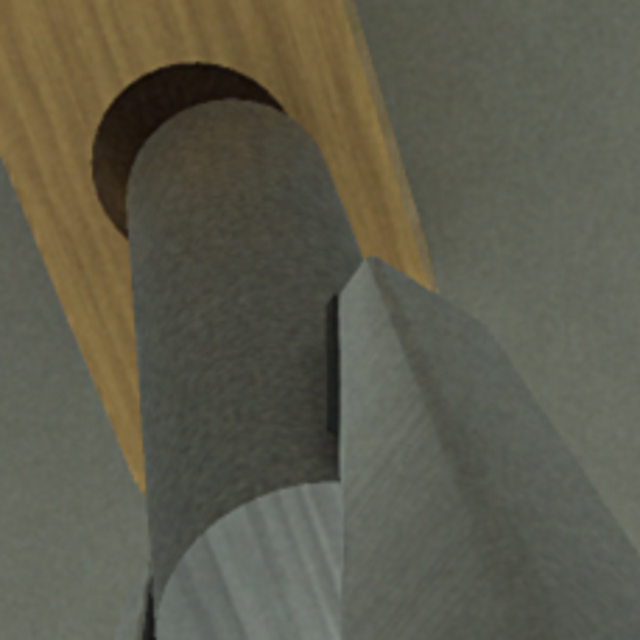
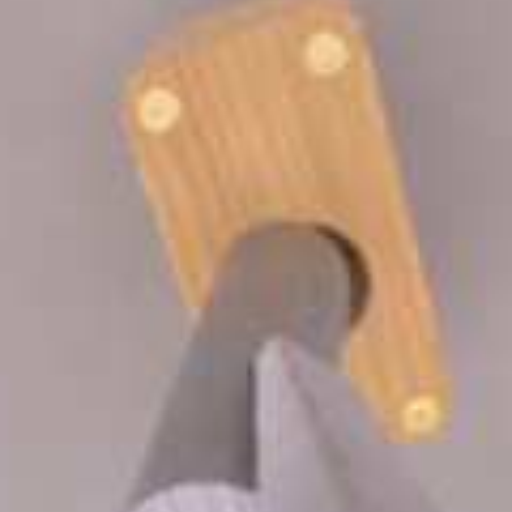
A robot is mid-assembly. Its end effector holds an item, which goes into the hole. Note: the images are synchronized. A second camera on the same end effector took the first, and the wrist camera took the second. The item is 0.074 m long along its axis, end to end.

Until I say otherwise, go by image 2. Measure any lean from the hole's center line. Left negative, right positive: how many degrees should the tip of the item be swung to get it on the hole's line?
-5°
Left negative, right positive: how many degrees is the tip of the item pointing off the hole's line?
5°
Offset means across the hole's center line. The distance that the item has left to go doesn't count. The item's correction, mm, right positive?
3.0 mm
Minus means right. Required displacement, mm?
-3.0 mm
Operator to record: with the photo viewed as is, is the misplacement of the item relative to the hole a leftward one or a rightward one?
Leftward
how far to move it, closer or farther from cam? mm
farther, 2.1 mm
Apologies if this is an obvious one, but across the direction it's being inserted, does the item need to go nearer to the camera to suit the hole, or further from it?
further
